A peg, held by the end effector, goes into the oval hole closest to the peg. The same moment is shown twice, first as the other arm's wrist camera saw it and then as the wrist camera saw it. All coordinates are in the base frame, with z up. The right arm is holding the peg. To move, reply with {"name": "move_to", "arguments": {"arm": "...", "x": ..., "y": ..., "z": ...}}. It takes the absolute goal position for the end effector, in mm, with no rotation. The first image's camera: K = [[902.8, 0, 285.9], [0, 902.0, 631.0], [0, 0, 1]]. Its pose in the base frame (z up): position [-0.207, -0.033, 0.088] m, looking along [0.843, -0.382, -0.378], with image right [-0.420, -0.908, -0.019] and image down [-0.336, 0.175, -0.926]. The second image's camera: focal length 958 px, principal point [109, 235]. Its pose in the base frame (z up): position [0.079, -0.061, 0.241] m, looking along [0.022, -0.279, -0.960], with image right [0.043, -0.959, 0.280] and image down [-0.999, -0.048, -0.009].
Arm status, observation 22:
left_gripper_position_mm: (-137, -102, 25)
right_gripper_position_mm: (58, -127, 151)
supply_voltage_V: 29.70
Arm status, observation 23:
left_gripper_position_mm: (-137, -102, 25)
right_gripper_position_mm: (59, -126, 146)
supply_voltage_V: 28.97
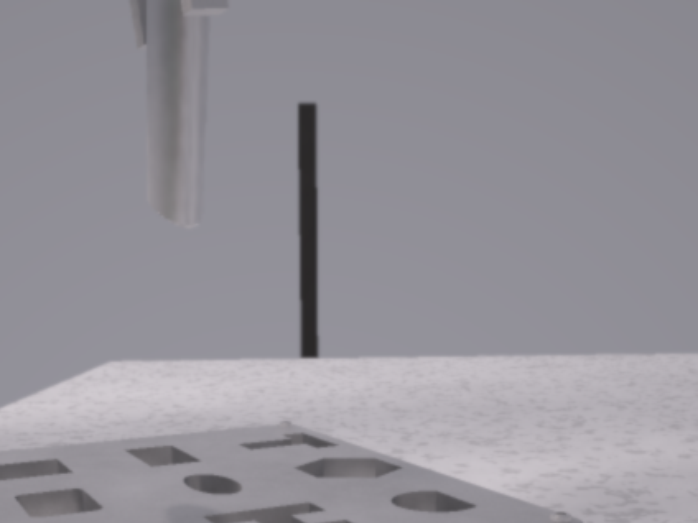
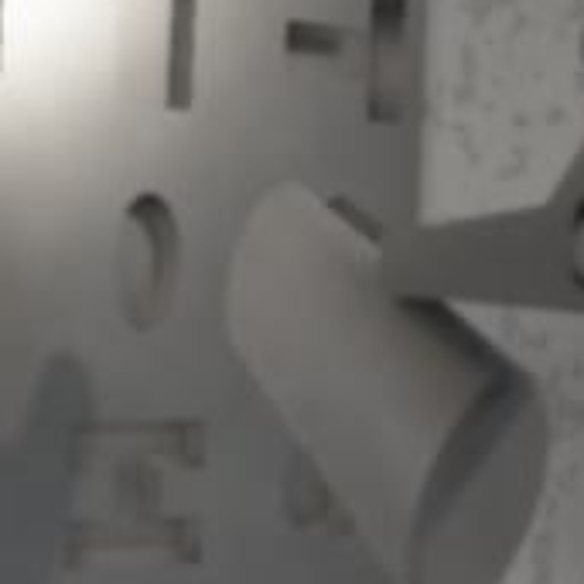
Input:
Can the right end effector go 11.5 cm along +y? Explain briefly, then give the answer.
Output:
Now at (59, -126, 146)
Move by (0, 115, 0)
x: 59 + 0 = 59
y: -126 + 115 = -11
z: 146 + 0 = 146
Final answer: {"name": "move_to", "arguments": {"arm": "right", "x": 59, "y": -11, "z": 146}}
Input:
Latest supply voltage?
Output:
28.97 V
